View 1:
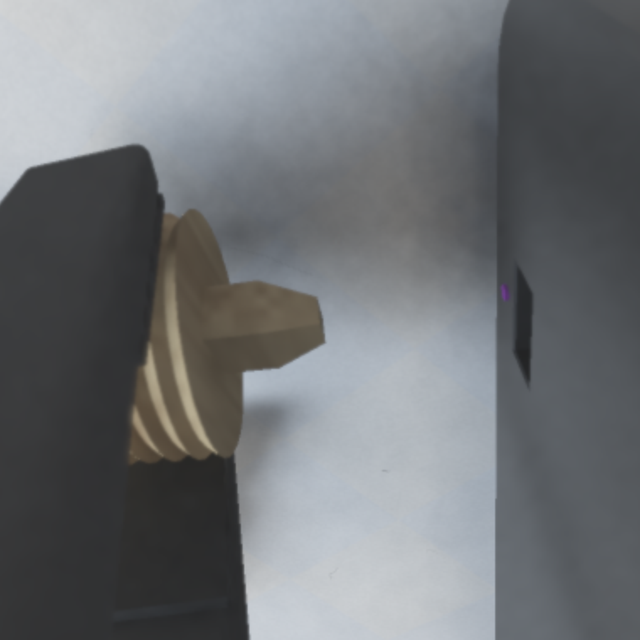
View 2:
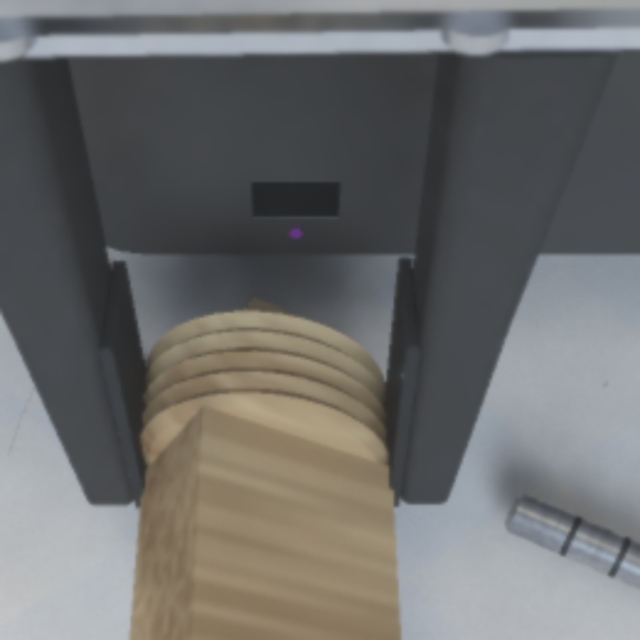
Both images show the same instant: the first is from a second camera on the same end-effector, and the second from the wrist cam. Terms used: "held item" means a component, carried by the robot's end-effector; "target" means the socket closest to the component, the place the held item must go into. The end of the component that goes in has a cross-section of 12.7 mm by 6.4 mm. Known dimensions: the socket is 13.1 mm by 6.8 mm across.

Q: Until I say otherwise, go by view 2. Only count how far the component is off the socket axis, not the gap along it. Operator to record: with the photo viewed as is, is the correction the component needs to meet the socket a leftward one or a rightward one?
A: Rightward
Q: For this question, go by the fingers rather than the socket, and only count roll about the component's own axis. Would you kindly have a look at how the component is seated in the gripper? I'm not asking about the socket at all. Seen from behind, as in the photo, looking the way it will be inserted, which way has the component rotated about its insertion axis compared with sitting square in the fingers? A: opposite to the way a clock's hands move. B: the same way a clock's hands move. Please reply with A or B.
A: B
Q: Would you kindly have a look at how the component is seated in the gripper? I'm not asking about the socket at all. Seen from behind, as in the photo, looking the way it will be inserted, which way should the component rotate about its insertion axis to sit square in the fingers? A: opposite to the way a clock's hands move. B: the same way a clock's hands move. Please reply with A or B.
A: A
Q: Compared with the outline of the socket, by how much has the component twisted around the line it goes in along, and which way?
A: Clockwise, 31°.
